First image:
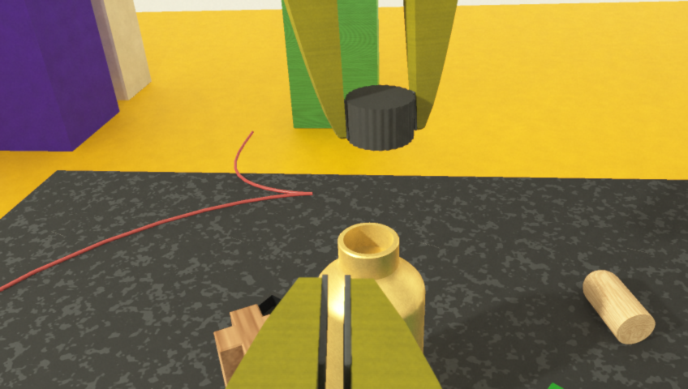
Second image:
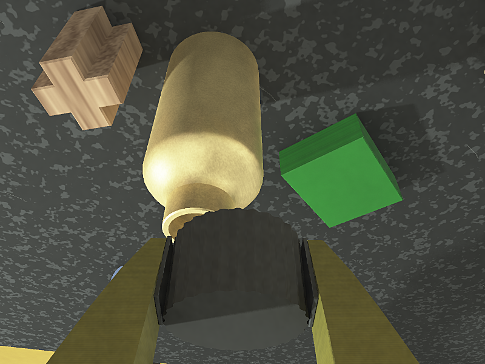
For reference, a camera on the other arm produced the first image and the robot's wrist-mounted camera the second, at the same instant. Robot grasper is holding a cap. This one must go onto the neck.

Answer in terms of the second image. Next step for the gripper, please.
Move the cap 13.2 mm left and 41.3 mm farther from the camera. Then slide it straight on.
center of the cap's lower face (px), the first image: x=380, y=136
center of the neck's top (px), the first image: x=368, y=238
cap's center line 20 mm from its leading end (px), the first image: x=379, y=99
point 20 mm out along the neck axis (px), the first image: x=367, y=203
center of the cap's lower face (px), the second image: x=237, y=247
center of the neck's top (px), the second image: x=197, y=231
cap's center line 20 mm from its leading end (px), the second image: x=235, y=318
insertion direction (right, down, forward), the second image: [0.00, -0.73, 0.68]
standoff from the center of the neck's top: 33.8 mm
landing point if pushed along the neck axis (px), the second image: x=238, y=161
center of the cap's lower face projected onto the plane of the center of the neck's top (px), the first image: x=380, y=193
